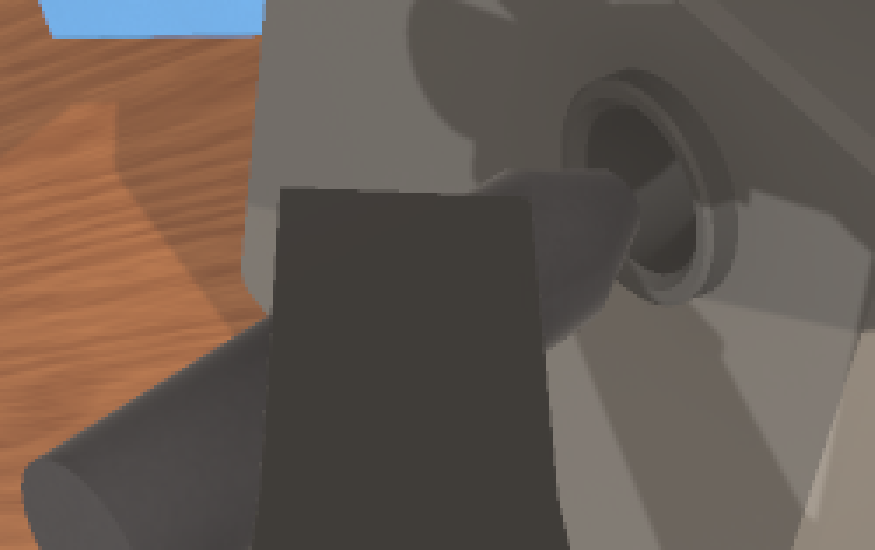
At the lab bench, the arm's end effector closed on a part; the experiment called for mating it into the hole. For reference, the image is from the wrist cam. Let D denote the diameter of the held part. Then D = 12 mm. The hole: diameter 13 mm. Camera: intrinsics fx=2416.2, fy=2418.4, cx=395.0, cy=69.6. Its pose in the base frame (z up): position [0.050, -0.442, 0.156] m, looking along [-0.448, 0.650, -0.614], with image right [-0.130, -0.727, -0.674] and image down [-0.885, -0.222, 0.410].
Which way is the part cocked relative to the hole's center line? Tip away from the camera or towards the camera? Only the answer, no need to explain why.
away

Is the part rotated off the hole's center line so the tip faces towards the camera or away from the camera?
away

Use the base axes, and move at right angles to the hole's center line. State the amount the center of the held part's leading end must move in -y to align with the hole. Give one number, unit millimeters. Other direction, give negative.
-3.7

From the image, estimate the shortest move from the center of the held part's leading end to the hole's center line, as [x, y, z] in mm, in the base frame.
[-2.5, 3.7, -0.7]

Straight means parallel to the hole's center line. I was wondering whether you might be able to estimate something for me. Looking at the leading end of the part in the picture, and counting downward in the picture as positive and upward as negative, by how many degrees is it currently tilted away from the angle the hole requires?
-9°

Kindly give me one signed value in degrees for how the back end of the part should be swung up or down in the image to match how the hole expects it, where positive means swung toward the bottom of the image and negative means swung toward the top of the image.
-9°

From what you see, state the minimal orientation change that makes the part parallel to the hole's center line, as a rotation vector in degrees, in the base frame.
[-10, 4, 0]

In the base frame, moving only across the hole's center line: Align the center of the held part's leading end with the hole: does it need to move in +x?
no

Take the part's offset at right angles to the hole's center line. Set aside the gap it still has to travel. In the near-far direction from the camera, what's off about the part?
It's too near the camera.

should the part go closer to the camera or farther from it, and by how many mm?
farther from the camera, 4.5 mm
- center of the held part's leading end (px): [612, 202]
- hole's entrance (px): [630, 194]
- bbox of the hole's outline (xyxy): [576, 109, 688, 278]
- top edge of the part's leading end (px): [594, 170]
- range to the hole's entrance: 17.8 cm
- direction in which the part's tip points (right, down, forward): [0.71, -0.40, 0.57]
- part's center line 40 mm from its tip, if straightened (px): [111, 401]
